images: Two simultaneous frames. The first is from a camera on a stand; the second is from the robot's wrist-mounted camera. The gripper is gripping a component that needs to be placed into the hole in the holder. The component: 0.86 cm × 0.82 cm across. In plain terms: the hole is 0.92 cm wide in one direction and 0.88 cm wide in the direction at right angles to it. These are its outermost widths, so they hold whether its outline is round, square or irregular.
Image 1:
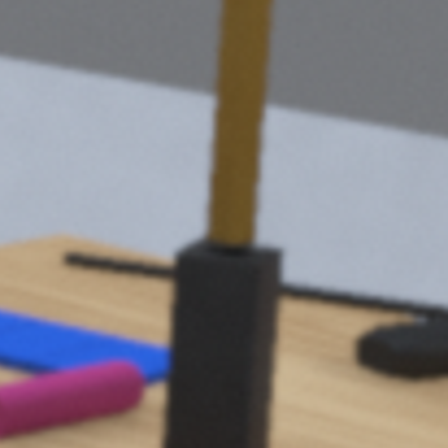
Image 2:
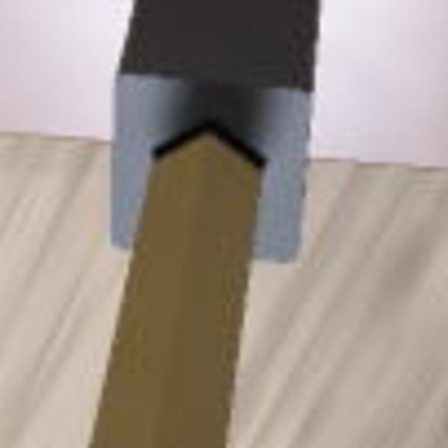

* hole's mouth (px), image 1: (229,250)
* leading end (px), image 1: (230,239)
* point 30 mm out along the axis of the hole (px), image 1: (241,77)
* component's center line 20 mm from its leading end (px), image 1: (238,123)
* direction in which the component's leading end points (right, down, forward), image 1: [-0.06, 0.96, 0.25]
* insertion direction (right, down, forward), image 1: [-0.06, 0.96, 0.26]
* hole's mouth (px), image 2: (208,171)
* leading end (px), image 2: (206,183)
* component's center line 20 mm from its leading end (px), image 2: (183,318)
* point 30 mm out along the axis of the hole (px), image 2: (175,380)
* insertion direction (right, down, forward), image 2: [-0.03, -0.56, 0.83]
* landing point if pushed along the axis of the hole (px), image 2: (208,171)
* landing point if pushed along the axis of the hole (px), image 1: (229,250)
